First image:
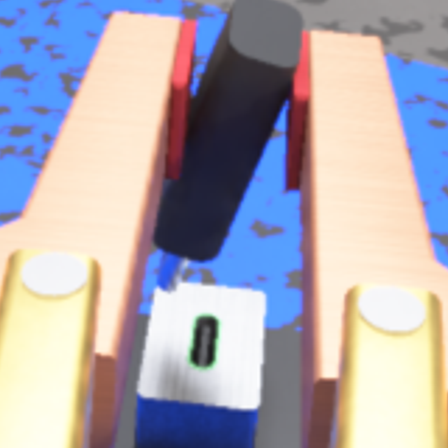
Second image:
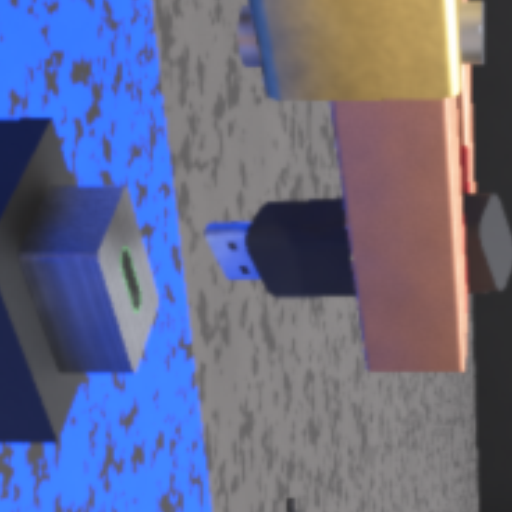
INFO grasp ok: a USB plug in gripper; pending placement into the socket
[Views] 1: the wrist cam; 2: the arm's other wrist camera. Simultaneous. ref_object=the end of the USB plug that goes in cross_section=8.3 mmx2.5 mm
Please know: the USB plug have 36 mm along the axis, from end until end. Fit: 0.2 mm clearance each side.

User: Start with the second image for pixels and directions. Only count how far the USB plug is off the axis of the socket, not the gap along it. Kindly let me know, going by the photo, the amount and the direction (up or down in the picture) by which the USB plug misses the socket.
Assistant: Up, 3.2 mm
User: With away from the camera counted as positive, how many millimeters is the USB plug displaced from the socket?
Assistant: 3.3 mm
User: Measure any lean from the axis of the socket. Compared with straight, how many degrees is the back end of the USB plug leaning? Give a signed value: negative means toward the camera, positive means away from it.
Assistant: -19°
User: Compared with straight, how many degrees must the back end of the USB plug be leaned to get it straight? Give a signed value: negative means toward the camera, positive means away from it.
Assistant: +19°
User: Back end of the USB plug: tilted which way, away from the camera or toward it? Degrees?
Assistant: Toward the camera, 19°
